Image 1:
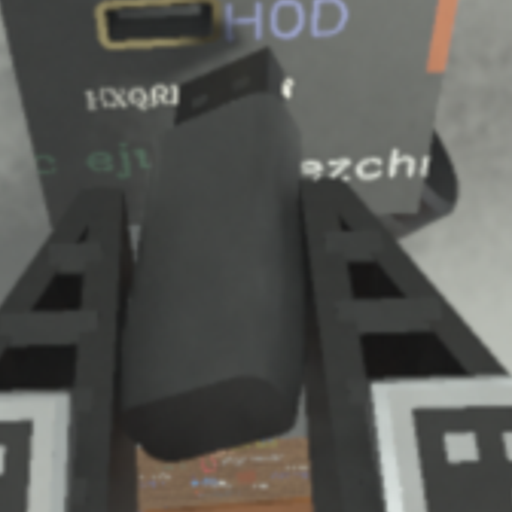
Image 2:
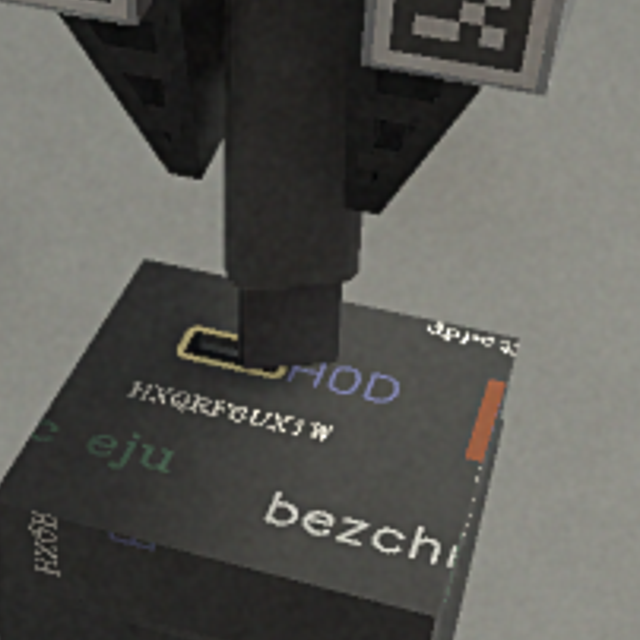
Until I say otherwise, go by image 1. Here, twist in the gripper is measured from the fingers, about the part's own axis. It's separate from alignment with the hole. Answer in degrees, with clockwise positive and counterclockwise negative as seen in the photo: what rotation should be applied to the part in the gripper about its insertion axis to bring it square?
+27°
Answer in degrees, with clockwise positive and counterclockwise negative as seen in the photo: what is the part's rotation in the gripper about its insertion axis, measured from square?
-27°
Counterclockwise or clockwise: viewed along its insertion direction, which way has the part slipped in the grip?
It has slipped counterclockwise in the grip.
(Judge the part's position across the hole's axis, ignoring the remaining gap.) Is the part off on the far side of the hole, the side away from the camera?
Yes
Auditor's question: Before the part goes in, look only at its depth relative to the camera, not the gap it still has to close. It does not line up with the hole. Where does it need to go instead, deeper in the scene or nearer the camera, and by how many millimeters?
Nearer the camera, 4.9 mm
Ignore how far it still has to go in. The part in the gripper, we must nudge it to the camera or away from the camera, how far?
To the camera, 4.9 mm.
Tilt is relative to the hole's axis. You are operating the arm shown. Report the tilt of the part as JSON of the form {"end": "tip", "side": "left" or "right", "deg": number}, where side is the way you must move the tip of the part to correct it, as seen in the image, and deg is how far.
{"end": "tip", "side": "left", "deg": 5}
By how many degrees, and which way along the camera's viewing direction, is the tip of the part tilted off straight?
8° away from the camera
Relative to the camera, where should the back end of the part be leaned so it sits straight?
Away from the camera
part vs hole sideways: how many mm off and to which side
8.2 mm, right
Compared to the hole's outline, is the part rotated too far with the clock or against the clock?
against
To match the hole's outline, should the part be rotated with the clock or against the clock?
with
